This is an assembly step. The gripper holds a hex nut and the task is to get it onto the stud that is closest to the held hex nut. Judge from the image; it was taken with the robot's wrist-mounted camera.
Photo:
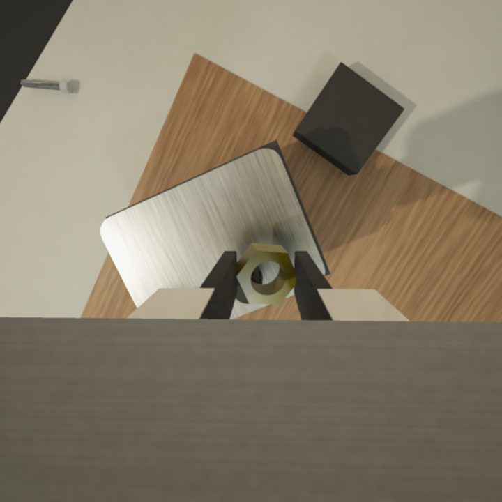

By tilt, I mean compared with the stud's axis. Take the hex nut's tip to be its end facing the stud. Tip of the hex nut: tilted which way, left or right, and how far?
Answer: 12° to the left
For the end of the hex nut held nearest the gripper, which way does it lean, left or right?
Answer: right
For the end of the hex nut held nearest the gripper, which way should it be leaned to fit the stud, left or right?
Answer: left
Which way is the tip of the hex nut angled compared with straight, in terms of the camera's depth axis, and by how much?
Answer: Toward the camera, 4°
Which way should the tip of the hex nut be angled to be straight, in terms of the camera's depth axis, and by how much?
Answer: Away from the camera, 4°
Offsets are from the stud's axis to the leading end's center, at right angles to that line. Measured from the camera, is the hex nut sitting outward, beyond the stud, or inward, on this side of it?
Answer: Inward
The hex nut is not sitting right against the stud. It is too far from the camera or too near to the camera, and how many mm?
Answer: Too near to the camera, by 13.3 mm.
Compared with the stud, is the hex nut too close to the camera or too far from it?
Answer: Too close
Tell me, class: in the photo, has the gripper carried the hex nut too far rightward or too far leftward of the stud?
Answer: It has carried it too far rightward.
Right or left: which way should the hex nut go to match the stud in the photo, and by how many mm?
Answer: Left, 6.8 mm
